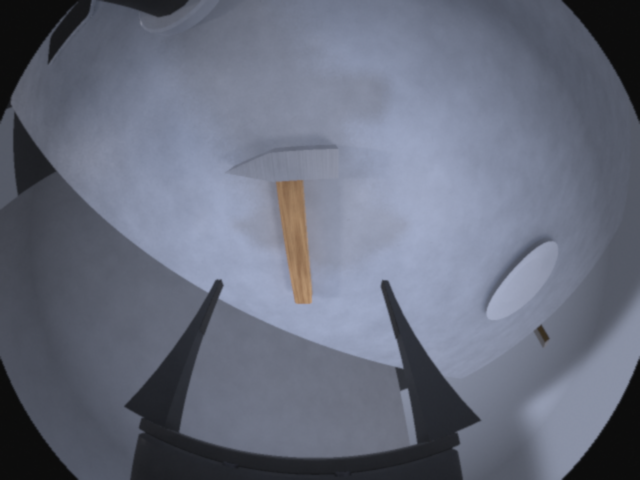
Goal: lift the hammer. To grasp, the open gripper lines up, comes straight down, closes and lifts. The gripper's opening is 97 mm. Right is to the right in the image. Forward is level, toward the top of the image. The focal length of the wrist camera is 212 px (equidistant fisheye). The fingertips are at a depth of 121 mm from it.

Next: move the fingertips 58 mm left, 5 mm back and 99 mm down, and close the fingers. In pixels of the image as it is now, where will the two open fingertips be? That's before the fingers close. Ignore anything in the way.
(208, 217) and (296, 214)

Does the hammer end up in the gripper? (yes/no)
no

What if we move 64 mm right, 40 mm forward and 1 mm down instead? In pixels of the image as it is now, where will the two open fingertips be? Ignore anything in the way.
(328, 223) and (486, 226)

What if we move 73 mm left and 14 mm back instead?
(151, 288) and (263, 299)

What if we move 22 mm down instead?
(232, 259) and (373, 259)

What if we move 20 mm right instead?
(253, 283) and (411, 281)

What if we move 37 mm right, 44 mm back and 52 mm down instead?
(293, 276) and (397, 274)

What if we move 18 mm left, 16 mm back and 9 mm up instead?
(202, 307) and (351, 313)

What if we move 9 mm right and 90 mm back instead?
(263, 350) and (369, 349)

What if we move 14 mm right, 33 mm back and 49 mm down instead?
(265, 270) and (376, 269)
